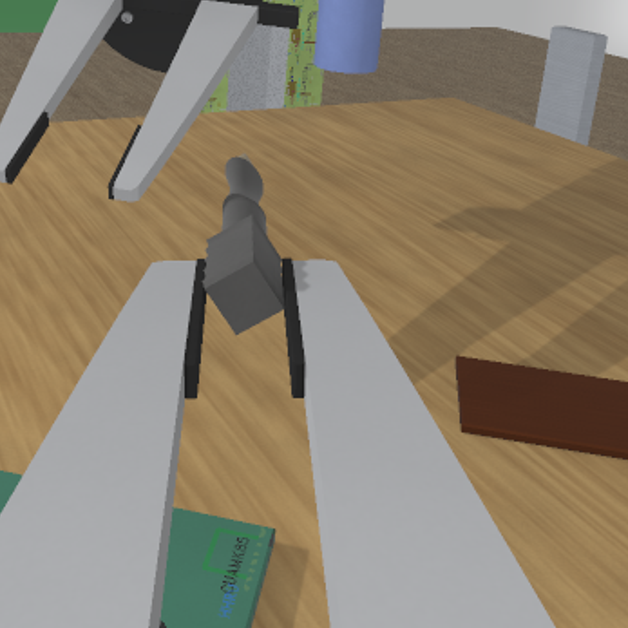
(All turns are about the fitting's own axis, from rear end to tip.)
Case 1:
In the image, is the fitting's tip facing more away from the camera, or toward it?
away
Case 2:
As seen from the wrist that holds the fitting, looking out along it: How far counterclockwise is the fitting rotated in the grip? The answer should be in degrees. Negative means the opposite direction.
31
